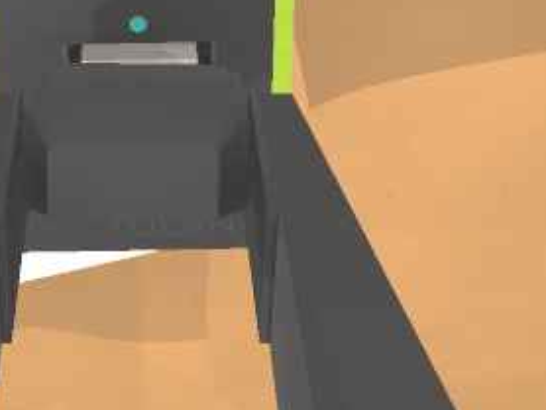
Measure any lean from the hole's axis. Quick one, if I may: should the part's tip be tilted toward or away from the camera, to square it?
Toward
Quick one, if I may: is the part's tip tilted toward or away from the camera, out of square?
Away
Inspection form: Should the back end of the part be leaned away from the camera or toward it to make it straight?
The back end should be leaned 18° away from the camera.
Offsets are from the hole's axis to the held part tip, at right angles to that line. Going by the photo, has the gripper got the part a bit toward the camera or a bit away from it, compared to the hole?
A bit away from the camera, 0.9 mm.
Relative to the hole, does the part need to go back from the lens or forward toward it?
Forward toward the lens, 0.9 mm.
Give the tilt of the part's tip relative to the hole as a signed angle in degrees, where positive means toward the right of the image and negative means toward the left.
+2°
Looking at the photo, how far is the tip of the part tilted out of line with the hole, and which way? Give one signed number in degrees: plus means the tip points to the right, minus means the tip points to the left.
2°
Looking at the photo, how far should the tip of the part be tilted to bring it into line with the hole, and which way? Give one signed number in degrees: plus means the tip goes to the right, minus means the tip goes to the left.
-2°
